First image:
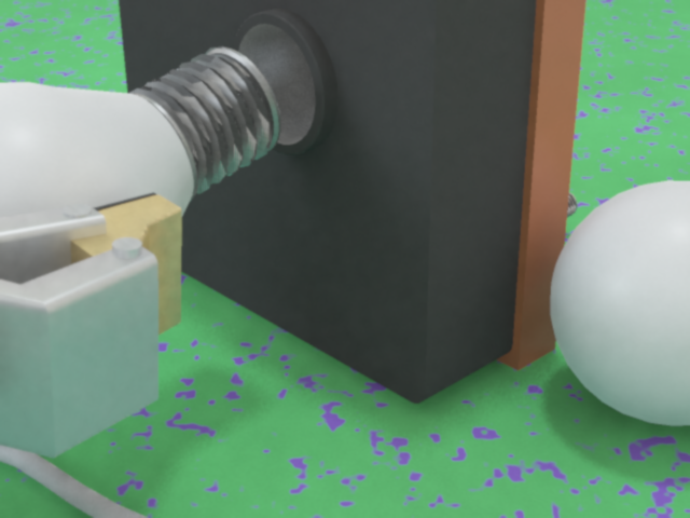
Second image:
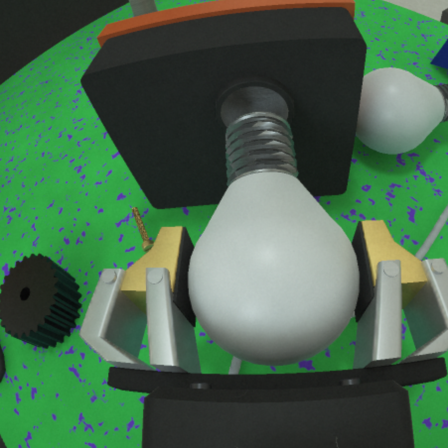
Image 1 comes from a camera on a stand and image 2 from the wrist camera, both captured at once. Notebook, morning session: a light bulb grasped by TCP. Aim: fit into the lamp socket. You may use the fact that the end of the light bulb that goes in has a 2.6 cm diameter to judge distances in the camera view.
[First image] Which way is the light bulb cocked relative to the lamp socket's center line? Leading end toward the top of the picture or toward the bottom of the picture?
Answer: up

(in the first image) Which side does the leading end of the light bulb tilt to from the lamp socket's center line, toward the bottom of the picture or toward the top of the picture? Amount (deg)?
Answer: up, 11°

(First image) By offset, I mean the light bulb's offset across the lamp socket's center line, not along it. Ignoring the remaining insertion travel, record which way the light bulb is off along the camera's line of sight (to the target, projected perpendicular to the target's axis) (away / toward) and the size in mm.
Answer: Toward, 1 mm

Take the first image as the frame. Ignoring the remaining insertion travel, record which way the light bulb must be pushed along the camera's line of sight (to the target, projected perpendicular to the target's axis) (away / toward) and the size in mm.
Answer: Away, 1 mm

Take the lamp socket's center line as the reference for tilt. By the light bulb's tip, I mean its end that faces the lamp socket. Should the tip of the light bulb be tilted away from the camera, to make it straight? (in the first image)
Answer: Yes

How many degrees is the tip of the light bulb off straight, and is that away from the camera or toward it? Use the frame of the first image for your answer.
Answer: 2°, toward the camera
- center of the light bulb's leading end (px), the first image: (243, 99)
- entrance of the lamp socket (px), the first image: (274, 85)
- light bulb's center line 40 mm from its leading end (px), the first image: (97, 182)
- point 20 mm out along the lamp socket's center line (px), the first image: (202, 105)
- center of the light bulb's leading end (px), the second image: (258, 131)
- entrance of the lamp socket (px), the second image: (254, 113)
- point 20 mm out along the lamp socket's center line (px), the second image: (254, 148)
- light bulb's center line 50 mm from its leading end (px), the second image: (271, 256)
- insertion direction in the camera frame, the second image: [-0.05, -0.85, 0.52]
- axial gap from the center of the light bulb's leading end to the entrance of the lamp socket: 10 mm
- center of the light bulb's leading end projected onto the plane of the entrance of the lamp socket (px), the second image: (257, 114)
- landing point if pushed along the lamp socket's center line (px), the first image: (278, 89)
